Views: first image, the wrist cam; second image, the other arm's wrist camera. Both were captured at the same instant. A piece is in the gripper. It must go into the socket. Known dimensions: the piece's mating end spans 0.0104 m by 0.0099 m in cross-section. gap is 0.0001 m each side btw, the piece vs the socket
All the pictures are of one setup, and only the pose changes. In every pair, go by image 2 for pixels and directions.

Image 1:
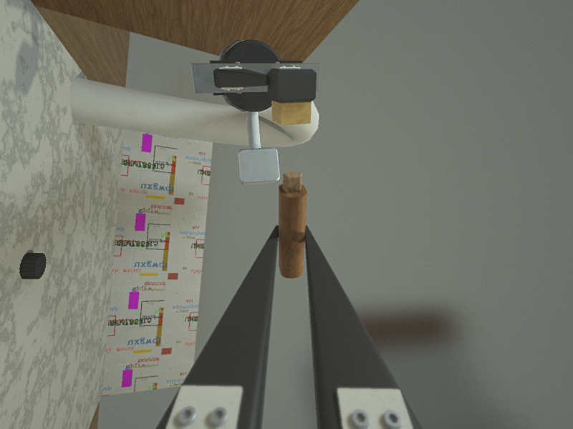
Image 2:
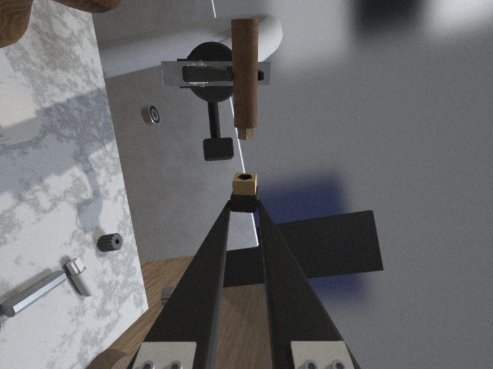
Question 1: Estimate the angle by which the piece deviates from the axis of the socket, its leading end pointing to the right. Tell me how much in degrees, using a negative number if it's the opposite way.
0

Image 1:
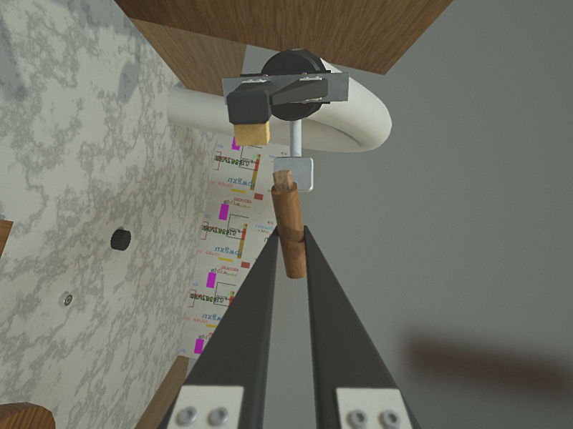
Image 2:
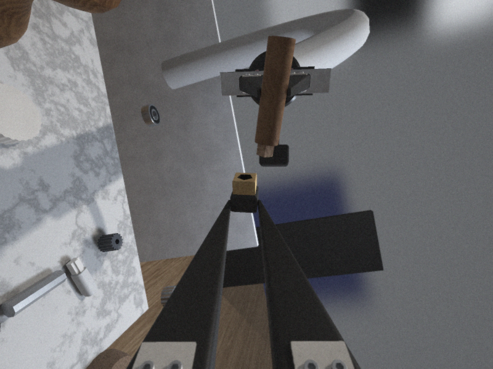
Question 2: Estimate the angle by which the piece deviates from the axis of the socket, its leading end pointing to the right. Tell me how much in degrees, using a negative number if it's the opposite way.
-6

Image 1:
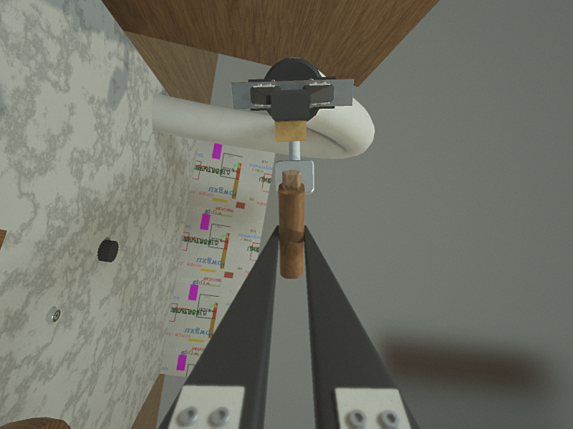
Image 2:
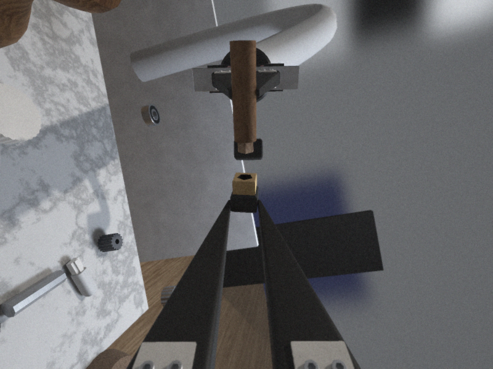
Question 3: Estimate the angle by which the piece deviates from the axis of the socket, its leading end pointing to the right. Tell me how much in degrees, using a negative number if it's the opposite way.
1
